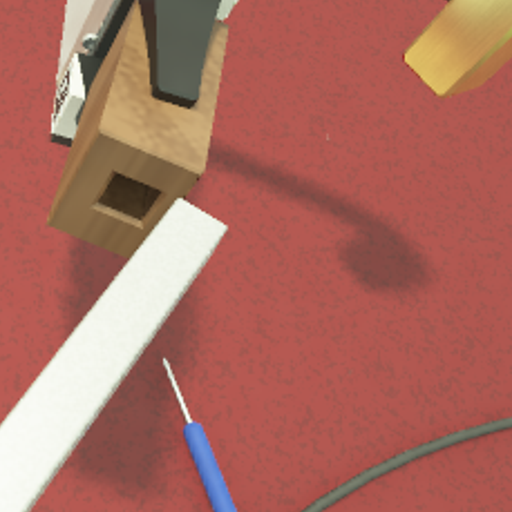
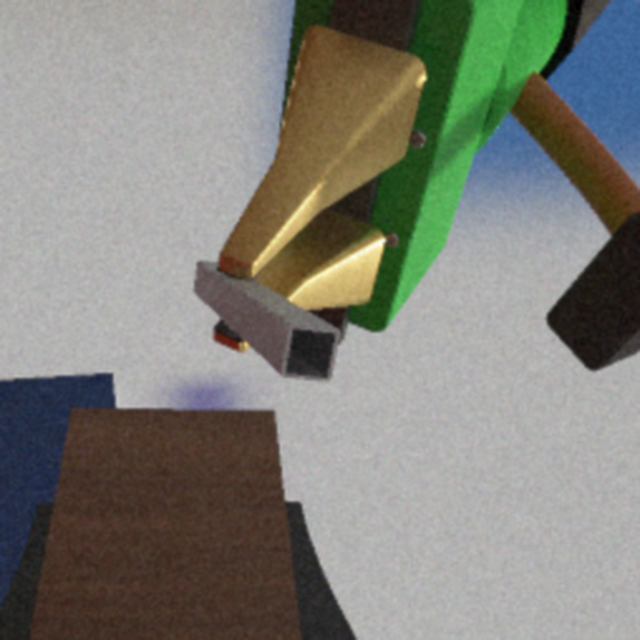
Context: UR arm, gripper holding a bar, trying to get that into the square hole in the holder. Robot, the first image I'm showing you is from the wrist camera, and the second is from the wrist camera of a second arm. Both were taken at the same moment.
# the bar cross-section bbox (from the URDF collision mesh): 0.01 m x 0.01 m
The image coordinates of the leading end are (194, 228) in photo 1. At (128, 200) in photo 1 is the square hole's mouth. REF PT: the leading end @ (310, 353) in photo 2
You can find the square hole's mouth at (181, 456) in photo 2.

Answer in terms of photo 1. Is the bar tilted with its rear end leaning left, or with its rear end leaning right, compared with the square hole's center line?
left
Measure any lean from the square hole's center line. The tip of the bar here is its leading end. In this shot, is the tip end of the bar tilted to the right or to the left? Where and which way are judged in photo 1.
It's tilted to the right.
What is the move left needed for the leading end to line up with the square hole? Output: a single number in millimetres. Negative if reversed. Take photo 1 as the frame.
13.6
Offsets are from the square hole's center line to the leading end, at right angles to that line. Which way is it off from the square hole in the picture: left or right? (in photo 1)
Right
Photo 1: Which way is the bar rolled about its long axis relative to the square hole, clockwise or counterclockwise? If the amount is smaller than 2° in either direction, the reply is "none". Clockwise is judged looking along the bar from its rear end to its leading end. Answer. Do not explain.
counterclockwise
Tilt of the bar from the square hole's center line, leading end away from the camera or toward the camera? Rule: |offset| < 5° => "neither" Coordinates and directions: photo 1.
neither
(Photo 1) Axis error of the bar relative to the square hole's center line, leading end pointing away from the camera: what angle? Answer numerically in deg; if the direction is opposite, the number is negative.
-2
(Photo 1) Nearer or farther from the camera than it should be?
nearer
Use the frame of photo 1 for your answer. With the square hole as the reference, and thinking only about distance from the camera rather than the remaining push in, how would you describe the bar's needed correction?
Further from the camera
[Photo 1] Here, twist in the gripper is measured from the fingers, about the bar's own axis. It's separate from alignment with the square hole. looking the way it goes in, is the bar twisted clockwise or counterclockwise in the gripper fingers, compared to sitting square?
counterclockwise
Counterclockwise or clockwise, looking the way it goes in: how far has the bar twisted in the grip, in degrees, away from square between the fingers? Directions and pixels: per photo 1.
counterclockwise, 11 degrees
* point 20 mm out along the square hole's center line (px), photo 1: (111, 268)
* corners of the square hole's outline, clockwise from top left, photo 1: (115, 175), (161, 194), (140, 224), (96, 206)
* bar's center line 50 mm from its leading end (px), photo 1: (35, 440)
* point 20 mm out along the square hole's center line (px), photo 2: (182, 395)
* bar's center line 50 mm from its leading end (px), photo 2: (257, 313)
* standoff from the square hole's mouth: 24.0 mm
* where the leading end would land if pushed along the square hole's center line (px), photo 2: (323, 425)
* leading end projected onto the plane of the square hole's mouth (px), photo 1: (209, 140)
